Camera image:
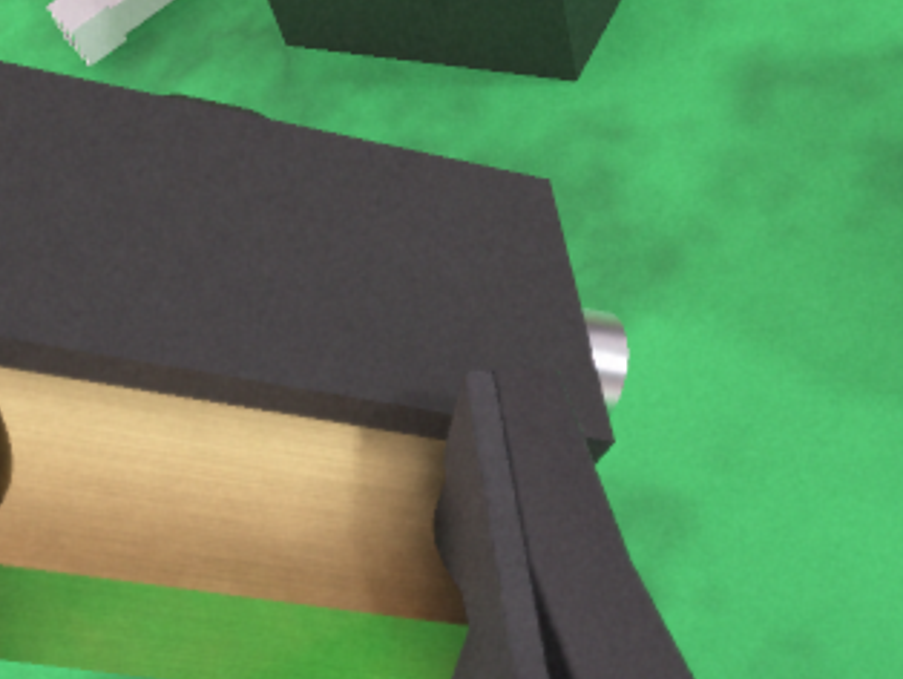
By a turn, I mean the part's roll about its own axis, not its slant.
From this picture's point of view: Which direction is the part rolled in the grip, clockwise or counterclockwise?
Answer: clockwise
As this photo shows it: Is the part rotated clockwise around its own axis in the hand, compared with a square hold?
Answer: yes
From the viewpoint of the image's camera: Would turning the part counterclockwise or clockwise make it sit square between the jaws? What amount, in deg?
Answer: counterclockwise, 15°
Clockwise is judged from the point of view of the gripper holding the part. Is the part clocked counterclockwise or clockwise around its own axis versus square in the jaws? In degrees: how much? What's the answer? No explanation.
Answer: clockwise, 15°
